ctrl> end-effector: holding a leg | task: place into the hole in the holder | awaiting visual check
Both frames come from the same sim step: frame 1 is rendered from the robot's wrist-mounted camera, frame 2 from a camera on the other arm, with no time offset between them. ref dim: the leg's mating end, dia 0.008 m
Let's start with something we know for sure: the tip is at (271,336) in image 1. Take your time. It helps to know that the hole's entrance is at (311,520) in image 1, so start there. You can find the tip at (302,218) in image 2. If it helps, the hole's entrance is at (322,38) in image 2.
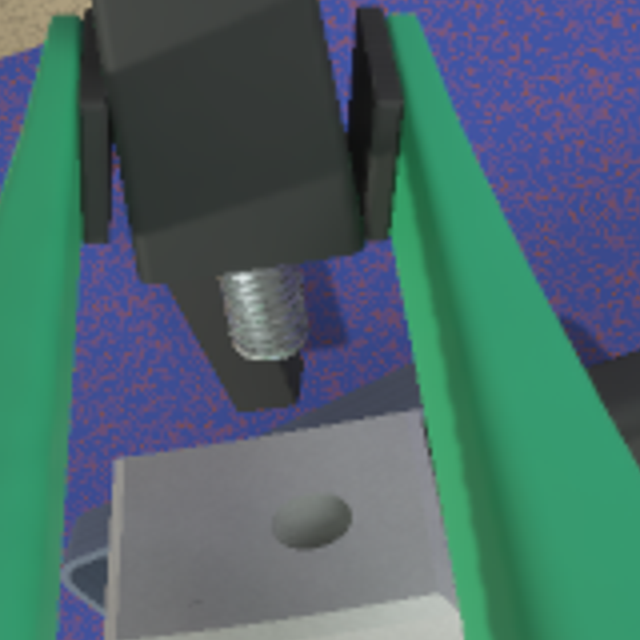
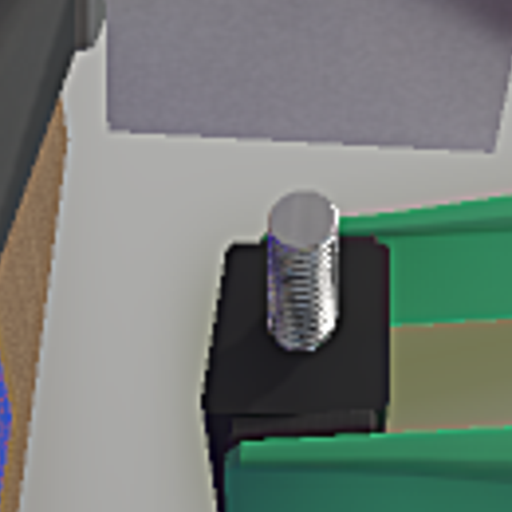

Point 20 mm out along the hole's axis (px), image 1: (281,386)
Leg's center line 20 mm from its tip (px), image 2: (302,337)
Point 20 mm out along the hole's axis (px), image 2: (307,176)
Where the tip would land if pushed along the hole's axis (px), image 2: (320,38)
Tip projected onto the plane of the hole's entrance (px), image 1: (312,520)
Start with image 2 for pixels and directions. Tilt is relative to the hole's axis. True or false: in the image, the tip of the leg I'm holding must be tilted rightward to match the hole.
True
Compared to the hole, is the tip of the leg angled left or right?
Left.
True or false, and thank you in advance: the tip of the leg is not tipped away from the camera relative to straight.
False
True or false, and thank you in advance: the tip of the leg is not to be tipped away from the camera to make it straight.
True
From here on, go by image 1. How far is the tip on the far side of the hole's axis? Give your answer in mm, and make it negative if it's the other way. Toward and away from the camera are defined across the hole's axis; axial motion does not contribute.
0.1
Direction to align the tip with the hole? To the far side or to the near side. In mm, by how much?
0.1 mm to the near side
